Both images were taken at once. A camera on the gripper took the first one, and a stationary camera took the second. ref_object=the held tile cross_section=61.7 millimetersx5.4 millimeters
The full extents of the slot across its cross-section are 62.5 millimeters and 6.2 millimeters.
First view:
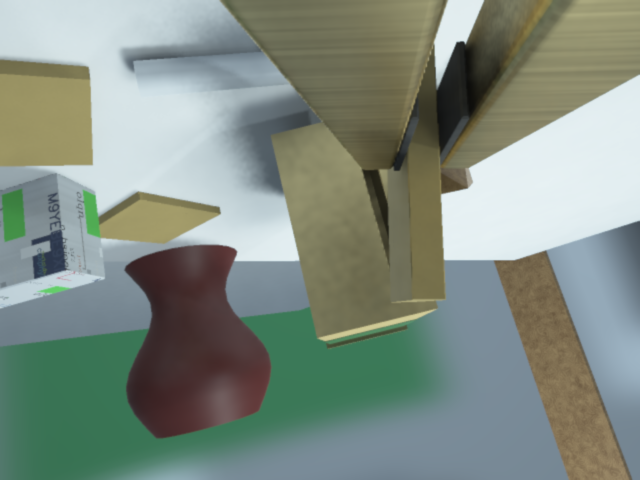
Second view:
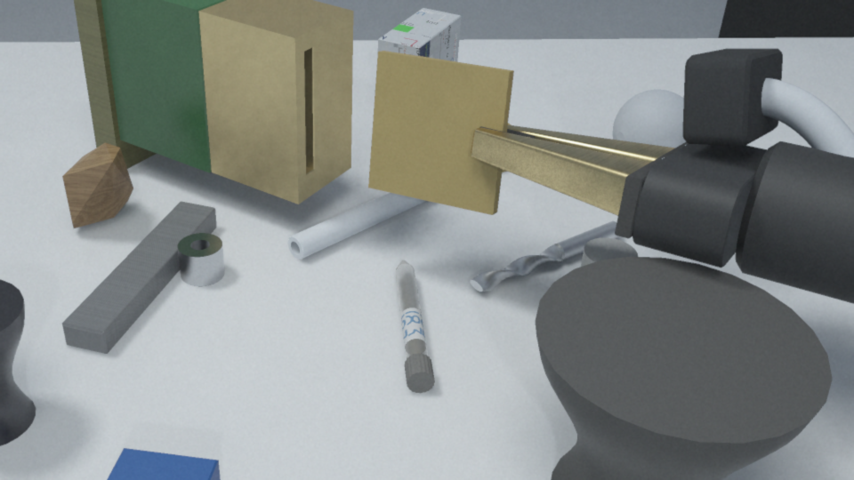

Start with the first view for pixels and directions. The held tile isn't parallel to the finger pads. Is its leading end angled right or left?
right
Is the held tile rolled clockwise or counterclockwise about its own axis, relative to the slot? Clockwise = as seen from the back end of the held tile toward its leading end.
clockwise
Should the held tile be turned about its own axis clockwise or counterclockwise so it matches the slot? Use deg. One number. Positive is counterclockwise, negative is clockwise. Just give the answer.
13.6
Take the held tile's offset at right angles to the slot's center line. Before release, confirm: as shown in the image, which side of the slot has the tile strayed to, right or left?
Right
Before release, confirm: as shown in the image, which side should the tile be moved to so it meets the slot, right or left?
Left
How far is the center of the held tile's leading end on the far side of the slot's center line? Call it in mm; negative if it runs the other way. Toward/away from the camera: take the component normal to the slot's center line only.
-6.0
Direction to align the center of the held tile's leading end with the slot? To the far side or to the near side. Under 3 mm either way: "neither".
far side
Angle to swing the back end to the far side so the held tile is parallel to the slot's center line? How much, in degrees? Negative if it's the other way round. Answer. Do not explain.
5.9
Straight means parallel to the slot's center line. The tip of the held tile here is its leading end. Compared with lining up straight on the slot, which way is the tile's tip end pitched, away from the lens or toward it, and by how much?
Away from the lens, 5.9°
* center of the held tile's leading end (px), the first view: [396, 200]
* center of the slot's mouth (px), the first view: [383, 214]
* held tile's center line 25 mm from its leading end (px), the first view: [403, 177]
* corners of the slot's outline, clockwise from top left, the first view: [355, 145], [370, 141], [413, 290], [397, 294]
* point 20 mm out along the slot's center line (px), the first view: [387, 197]
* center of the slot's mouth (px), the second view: [309, 113]
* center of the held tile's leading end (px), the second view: [375, 120]
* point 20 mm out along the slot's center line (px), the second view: [345, 124]
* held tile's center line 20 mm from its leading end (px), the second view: [415, 127]
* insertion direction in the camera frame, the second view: [-0.86, -0.31, 0.39]
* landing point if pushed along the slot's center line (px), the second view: [309, 99]
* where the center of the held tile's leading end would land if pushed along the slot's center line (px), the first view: [387, 231]
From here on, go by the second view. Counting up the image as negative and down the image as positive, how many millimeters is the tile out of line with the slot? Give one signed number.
-6.0 mm
